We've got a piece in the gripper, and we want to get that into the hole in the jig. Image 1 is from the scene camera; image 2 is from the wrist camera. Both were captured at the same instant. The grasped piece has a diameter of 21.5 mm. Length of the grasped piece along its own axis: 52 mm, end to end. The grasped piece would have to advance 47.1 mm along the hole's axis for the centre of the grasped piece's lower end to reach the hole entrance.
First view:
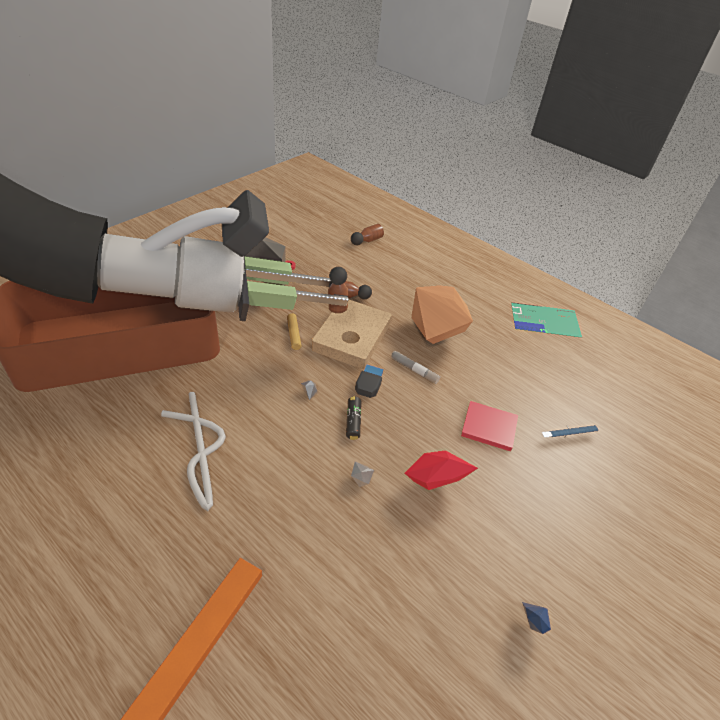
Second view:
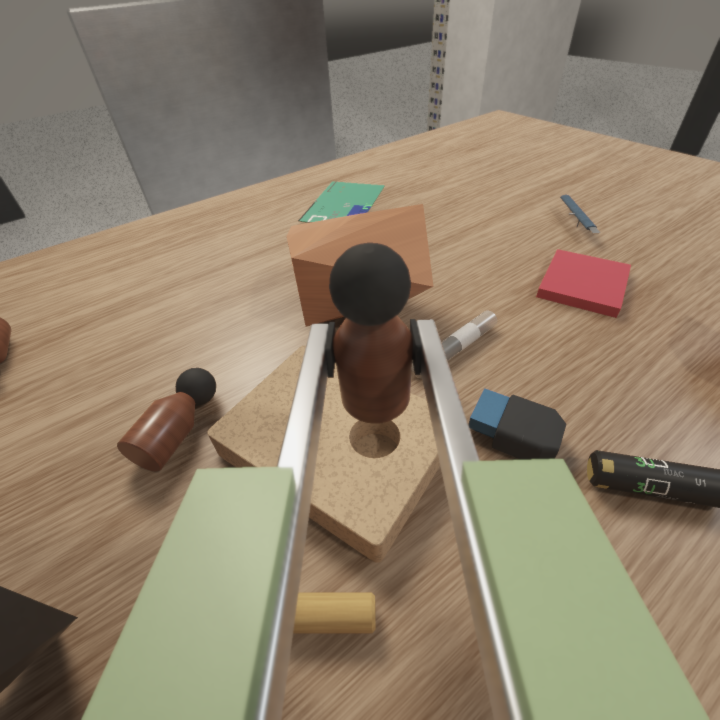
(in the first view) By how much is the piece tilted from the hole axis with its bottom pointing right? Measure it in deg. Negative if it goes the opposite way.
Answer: 3
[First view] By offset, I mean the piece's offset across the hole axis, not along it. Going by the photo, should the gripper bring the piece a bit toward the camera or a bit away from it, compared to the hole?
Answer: A bit away from the camera, 5 mm.
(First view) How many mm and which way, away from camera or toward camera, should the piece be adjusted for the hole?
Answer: 5 mm away from the camera.
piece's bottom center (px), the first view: [338, 307]
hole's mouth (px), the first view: [350, 337]
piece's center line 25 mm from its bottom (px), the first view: [338, 289]
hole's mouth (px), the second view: [374, 435]
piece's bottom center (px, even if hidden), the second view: [375, 395]
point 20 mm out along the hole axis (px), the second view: [373, 406]
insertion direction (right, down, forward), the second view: [0.05, 0.71, 0.70]
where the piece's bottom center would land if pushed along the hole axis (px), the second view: [378, 473]
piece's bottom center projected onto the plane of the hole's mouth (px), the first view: [335, 339]
